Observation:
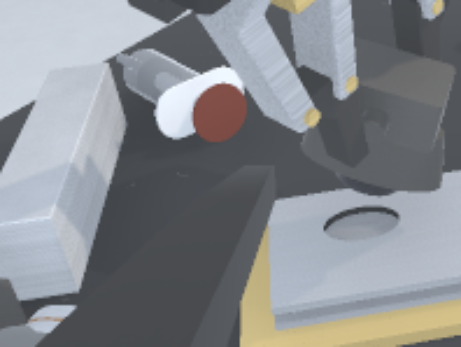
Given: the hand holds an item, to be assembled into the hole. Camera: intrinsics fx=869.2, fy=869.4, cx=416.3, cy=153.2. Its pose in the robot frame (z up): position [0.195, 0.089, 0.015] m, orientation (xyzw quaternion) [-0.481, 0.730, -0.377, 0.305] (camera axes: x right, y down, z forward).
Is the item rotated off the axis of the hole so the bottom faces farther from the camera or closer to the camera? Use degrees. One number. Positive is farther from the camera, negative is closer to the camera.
16
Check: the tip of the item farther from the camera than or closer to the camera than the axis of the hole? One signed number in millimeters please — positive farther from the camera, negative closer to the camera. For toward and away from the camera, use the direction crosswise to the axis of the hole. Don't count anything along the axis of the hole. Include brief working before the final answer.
Bottom at (368, 177), hole at (361, 222)
Gap along the axis ≈ 14.3 mm
Pushed straight in, it lands at (373, 212)
Its miss has a component of 8.2 px farther from the camera
Scale that way ≈ 1.75 px/mm
Offset = 8.2 / 1.75 = 4.7 mm
Answer: 4.7
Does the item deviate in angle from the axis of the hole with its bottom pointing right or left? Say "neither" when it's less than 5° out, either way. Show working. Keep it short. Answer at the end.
Bottom at (368, 177)
30 mm back along its center line: (381, 112)
If it were straight, that would be at (357, 97)
The difference has a component of 21.4 px right
At about 3.26 px/mm, that's 21.4 / 3.26 = 6.6 mm
Its tail end leans asin(6.6 / 30) = 13° that way, so its bottom points left
Answer: left
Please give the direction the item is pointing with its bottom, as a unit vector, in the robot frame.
[0.31, 0.15, -0.94]
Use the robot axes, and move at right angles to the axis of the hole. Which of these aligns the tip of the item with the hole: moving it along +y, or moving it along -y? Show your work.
Move right ≈ -4.2 mm, along [-0.23, -0.97, 0.00]
Move farther from the camera ≈ -4.7 mm, along [0.97, -0.23, 0.00]
y: -4.2 × -0.97 + -4.7 × -0.23 = 5.2 mm
Answer: +y
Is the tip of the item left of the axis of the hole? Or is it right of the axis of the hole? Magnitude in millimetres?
right, 4.2 mm
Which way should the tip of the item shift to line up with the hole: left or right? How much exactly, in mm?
left, 4.2 mm
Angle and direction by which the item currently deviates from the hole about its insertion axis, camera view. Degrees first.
22° clockwise
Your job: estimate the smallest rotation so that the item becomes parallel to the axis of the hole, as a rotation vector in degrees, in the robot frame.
[-9, 18, 0]
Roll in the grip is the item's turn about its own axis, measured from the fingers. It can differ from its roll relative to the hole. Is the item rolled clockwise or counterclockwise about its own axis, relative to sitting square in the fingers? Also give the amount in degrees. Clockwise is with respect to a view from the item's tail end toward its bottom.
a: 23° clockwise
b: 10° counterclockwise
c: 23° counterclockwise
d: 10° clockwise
c
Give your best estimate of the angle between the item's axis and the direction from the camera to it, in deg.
43°
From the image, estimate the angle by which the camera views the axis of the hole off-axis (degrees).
54°
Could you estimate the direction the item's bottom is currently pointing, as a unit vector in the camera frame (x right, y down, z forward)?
[-0.17, 0.68, 0.71]
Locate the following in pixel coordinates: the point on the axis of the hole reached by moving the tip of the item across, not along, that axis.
(356, 187)
